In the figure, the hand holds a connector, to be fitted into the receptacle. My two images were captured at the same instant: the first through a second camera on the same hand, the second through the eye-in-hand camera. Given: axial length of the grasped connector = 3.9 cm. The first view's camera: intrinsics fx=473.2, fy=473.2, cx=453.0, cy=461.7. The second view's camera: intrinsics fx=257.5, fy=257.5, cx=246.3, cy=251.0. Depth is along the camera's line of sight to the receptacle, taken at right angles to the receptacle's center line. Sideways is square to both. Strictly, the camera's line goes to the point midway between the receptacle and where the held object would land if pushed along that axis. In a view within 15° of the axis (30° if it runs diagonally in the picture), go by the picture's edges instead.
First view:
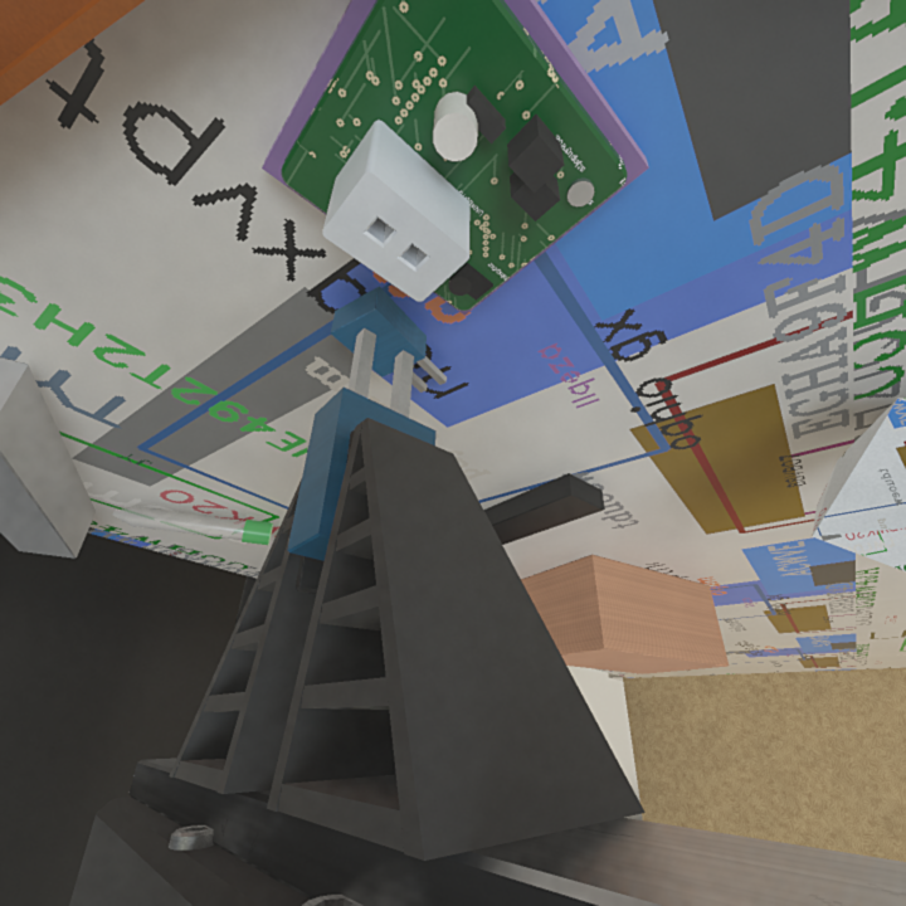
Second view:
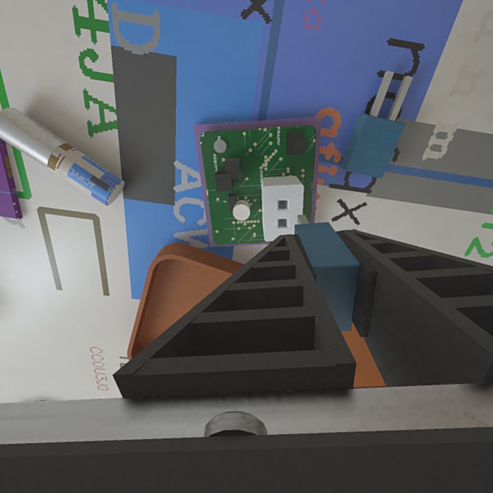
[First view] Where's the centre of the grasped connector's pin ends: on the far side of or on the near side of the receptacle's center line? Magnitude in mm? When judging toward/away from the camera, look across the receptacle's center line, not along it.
4.1 mm to the far side
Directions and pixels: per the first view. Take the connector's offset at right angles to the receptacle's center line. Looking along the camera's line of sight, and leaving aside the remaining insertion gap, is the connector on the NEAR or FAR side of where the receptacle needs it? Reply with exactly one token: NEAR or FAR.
FAR
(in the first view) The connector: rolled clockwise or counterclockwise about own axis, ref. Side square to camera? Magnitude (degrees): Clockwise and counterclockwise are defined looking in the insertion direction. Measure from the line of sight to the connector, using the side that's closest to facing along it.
29° clockwise
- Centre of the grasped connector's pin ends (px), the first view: [386, 346]
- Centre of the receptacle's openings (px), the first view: [397, 245]
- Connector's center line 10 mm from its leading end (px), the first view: [380, 391]
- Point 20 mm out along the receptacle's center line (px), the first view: [388, 320]
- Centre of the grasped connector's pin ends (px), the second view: [300, 229]
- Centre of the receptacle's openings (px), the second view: [283, 214]
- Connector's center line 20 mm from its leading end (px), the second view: [313, 258]
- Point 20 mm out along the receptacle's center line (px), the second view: [289, 233]
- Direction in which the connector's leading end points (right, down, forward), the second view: [0.01, -0.46, 0.89]
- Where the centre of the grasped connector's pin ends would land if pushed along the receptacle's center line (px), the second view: [291, 208]
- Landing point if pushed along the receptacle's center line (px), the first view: [396, 263]
